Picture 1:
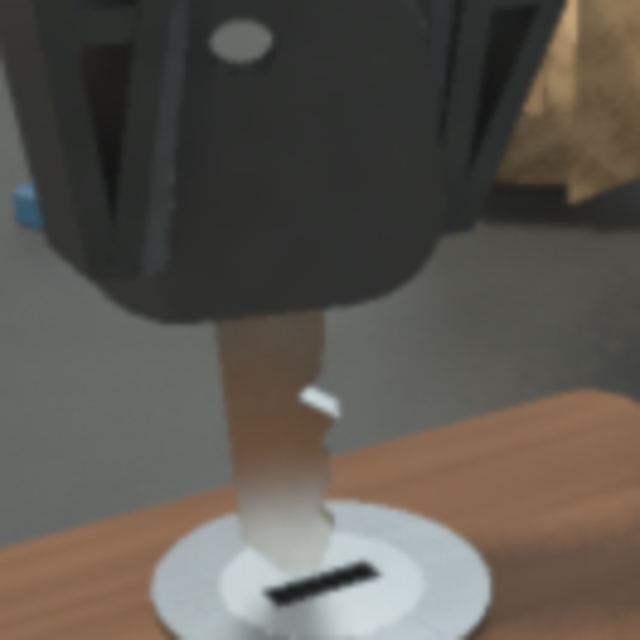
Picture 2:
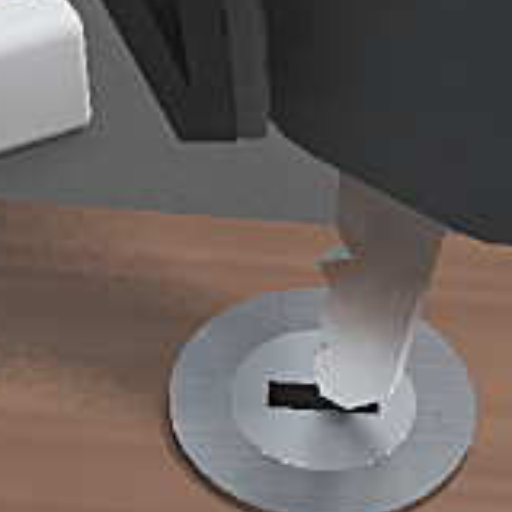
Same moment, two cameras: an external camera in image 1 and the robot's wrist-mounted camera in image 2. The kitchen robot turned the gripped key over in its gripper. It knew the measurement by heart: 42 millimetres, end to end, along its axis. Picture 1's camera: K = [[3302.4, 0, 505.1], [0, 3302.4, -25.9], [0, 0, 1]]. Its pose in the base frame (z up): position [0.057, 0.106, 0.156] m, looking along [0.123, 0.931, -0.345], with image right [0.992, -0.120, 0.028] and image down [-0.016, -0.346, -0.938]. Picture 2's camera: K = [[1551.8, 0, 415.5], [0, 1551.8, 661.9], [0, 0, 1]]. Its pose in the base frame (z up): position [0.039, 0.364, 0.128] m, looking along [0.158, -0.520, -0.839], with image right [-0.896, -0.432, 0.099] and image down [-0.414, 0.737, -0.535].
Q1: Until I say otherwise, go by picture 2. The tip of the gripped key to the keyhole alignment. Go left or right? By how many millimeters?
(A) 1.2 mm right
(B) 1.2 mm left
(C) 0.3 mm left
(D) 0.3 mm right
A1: B
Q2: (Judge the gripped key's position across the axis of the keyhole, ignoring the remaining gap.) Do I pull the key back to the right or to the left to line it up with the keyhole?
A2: left
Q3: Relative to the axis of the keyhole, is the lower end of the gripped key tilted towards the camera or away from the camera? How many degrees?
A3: Away, 0.3°
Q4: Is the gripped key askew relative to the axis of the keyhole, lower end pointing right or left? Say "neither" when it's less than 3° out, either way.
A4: Left
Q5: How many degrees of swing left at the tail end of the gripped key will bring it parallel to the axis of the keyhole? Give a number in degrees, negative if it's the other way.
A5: 6.5
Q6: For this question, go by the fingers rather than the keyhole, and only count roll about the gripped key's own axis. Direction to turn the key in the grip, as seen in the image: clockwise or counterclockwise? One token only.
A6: counterclockwise
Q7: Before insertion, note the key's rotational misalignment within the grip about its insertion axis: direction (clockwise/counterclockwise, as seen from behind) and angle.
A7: Clockwise, 26.9°
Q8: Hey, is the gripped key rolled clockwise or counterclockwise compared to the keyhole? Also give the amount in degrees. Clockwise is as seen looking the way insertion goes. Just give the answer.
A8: Clockwise, 26.8°
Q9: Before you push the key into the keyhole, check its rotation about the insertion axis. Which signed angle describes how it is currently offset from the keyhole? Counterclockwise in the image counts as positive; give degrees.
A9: -26.8°
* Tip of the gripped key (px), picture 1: (301, 565)
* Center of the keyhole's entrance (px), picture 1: (322, 584)
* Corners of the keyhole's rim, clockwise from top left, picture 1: (258, 591), (365, 560), (384, 577), (277, 609)
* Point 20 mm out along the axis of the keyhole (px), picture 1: (324, 308)
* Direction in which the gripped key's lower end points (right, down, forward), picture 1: [0.07, 0.92, 0.39]
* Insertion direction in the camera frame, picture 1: [-0.03, 0.94, 0.34]
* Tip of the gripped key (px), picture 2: (340, 394)
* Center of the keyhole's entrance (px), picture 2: (323, 398)
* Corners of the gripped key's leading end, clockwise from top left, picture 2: (332, 379), (359, 393), (347, 409), (320, 394)
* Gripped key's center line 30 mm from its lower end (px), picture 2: (433, 33)
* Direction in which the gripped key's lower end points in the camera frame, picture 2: [-0.21, 0.52, 0.83]
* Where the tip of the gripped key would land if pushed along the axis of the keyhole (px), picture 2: (339, 407)
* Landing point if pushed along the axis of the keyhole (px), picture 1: (301, 583)
